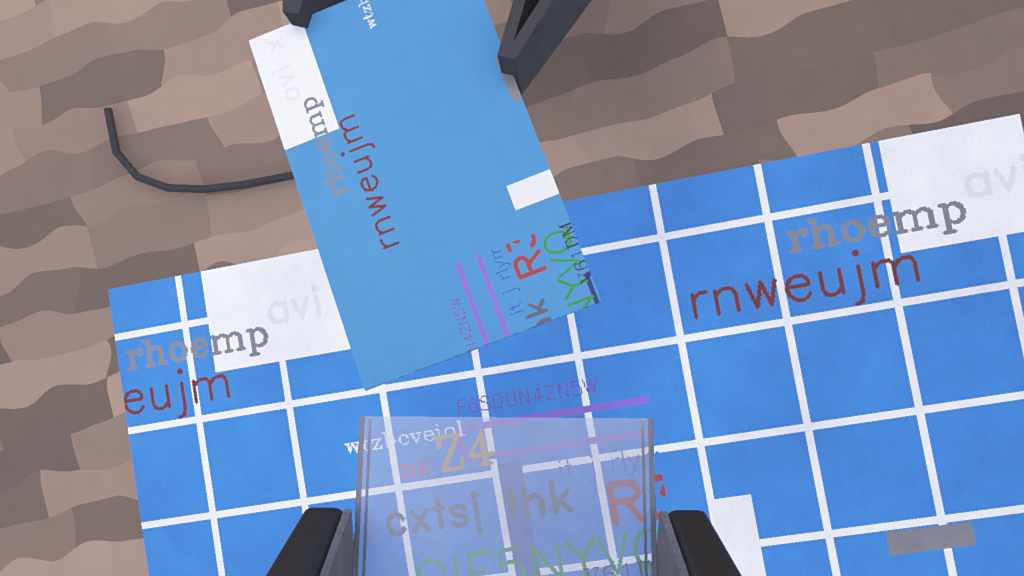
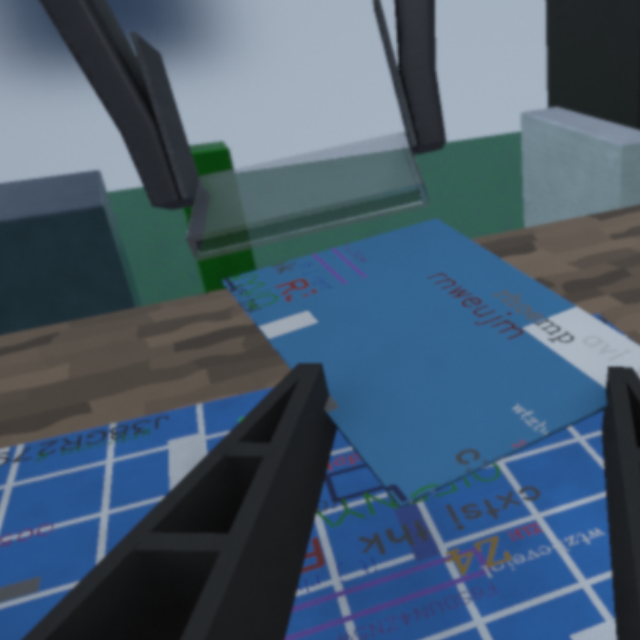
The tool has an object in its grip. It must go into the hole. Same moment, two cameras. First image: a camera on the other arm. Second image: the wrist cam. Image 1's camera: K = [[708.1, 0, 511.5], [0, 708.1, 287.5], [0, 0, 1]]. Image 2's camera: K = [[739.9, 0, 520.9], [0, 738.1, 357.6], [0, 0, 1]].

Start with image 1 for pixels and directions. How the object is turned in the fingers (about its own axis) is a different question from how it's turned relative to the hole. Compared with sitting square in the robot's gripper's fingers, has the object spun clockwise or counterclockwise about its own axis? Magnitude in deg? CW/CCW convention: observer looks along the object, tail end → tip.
counterclockwise, 2.5°
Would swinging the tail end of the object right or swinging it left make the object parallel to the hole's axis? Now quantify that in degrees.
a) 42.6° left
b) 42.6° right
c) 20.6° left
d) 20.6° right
d
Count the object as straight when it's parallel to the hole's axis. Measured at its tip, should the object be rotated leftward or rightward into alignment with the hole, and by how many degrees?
Leftward, 20.6°
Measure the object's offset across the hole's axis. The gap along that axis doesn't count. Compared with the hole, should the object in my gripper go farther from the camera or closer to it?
It should go closer to the camera.
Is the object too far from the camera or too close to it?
Too far from the camera, by 1 mm.
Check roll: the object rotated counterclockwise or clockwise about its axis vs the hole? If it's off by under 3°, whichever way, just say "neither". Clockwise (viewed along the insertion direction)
clockwise
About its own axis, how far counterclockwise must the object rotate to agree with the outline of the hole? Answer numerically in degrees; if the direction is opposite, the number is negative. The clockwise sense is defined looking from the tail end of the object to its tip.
7.1
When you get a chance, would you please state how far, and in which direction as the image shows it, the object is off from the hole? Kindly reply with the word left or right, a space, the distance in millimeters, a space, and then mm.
left 5 mm
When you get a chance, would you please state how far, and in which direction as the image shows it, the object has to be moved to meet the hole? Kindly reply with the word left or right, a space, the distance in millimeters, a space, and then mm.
right 5 mm
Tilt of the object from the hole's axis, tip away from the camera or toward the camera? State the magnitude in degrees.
away, 0.8°
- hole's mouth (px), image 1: [506, 417]
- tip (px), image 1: [482, 347]
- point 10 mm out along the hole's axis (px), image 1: [506, 368]
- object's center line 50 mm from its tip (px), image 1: [406, 136]
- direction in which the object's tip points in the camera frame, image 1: [0.34, 0.93, -0.15]
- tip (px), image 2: [337, 248]
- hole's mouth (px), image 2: [311, 221]
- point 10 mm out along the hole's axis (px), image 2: [312, 239]
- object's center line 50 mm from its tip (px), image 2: [441, 336]
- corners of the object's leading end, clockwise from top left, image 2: [228, 278], [431, 219], [431, 222], [229, 281]
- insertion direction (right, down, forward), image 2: [-0.25, -0.58, 0.77]
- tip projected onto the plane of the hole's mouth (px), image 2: [333, 221]
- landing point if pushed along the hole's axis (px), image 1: [481, 417]
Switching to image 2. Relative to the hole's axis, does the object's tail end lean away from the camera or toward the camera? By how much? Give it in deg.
toward, 5.5°
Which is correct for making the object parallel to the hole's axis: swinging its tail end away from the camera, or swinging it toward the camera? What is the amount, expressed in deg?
away, 5.5°
